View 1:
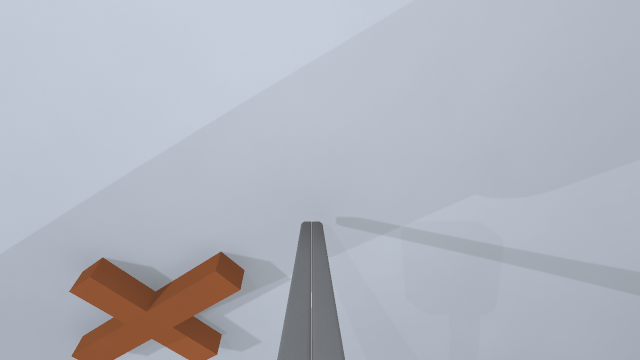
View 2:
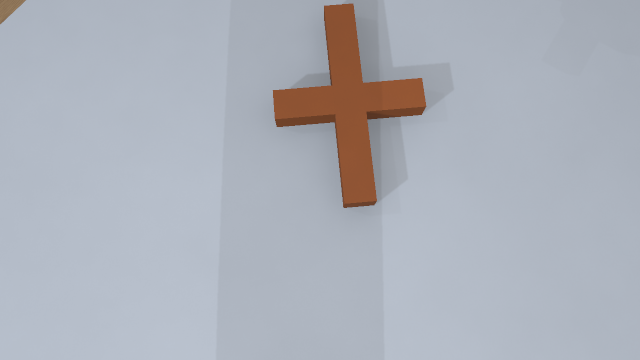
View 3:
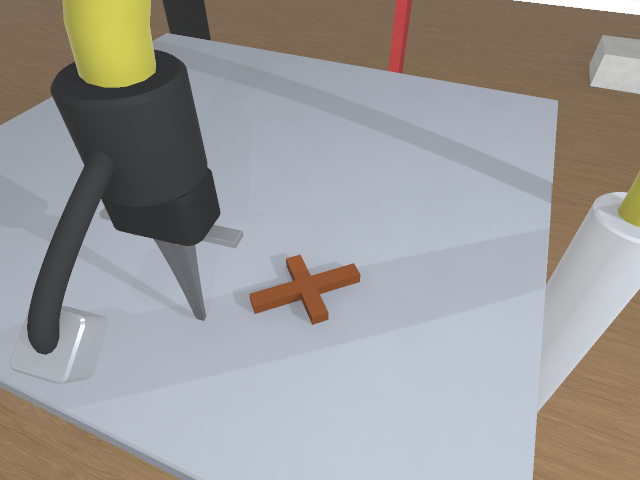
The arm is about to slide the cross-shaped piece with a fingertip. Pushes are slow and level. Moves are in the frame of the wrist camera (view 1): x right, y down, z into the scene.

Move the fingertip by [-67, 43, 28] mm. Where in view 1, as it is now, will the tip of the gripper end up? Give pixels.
[178, 304]

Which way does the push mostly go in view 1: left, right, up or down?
left

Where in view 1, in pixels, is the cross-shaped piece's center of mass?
[153, 315]

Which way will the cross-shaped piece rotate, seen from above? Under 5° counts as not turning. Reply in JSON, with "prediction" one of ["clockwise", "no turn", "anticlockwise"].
{"prediction": "no turn"}

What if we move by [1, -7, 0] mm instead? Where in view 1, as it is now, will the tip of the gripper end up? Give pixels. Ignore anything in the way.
[313, 209]
